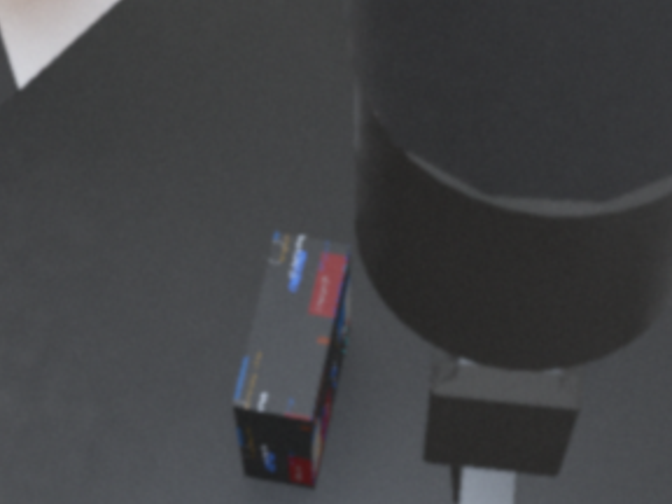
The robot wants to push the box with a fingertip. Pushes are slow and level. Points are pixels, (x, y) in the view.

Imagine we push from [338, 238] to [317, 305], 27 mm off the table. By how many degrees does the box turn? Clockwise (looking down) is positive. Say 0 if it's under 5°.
0
